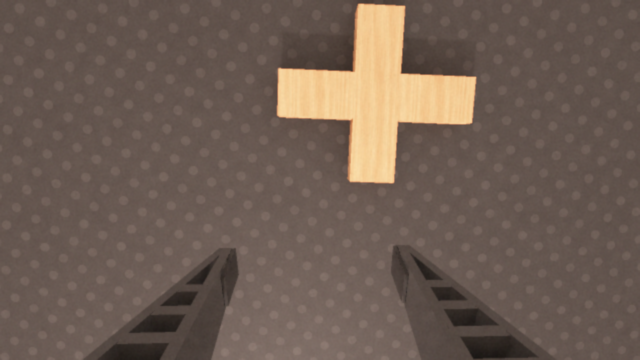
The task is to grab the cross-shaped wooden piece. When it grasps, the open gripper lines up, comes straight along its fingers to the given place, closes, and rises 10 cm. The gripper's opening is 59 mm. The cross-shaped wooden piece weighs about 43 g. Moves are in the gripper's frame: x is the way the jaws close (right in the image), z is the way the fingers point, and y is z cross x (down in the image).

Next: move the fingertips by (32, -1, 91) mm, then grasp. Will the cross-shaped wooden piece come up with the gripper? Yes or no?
Yes

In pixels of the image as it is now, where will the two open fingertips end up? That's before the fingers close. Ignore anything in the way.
(317, 174) and (409, 173)

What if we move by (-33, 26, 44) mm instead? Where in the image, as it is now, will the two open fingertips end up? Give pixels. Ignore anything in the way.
(197, 254) and (308, 252)

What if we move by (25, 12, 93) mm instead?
(307, 191) and (397, 190)

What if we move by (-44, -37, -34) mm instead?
(13, 218) and (257, 215)

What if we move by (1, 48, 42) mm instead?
(264, 289) and (370, 287)

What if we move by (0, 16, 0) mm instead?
(241, 295) and (388, 292)

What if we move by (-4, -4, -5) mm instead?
(222, 260) and (384, 257)

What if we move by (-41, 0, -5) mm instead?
(122, 271) and (284, 268)
